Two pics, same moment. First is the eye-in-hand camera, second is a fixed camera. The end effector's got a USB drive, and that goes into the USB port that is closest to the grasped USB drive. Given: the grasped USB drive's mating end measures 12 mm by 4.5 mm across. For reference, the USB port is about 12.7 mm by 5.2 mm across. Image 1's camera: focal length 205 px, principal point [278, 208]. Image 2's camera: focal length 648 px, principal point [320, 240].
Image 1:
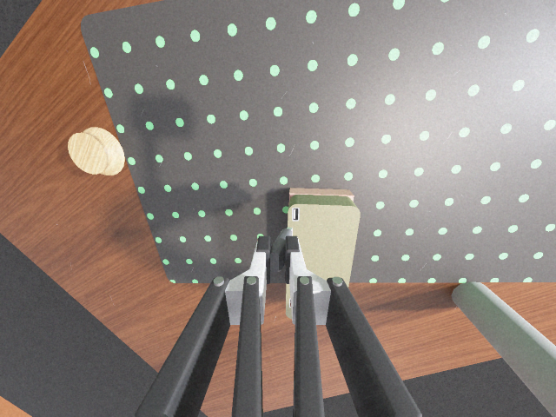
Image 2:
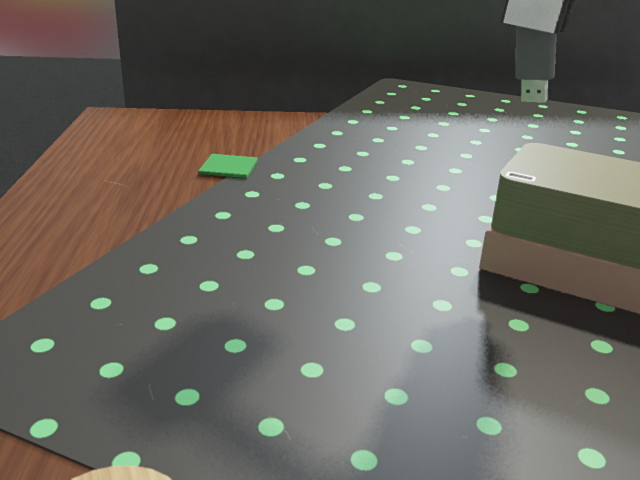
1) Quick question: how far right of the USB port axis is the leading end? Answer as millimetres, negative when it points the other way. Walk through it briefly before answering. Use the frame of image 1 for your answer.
Leading end at [289, 234], USB port at [295, 214]
Gap along the axis ≈ 42.5 mm
Pushed straight in, it lands at [291, 214]
Its miss has a component of 3.9 px left
Scale that way ≈ 0.98 px/mm
Offset = 3.9 / 0.98 = 4.0 mm
Answer: -4.0

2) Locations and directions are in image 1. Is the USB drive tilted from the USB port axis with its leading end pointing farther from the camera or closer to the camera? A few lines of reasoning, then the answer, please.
Leading end at [289, 234]
30 mm back along its center line: [281, 249]
If it were straight, that would be at [287, 254]
The difference has a component of 4.4 px closer to the camera
At about 1.23 px/mm, that's 4.4 / 1.23 = 3.6 mm
Its back end leans asin(3.6 / 30) = 7° that way, so its leading end points farther from the camera
Answer: Farther

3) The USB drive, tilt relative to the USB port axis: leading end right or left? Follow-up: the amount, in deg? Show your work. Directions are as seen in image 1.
Leading end at [289, 234]
30 mm back along its center line: [281, 249]
If it were straight, that would be at [287, 254]
The difference has a component of 6.6 px left
At about 1.44 px/mm, that's 6.6 / 1.44 = 4.6 mm
Its back end leans asin(4.6 / 30) = 9° that way, so its leading end points right
Answer: 9 degrees right
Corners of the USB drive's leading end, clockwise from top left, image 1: [287, 226], [292, 227], [292, 241], [286, 240]
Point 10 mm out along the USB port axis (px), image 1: [295, 218]
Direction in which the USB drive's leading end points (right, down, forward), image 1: [0.24, -0.23, 0.94]
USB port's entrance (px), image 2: [520, 176]
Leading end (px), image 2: [534, 100]
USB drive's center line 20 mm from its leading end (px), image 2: [535, 61]
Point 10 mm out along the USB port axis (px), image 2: [524, 159]
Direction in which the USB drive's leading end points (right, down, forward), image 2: [0.14, 0.84, 0.52]
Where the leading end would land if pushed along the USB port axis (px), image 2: [518, 178]

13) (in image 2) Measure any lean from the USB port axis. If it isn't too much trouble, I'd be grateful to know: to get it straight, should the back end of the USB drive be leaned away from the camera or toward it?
Away

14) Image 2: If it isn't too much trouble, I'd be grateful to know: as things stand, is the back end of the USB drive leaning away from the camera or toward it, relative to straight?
Toward
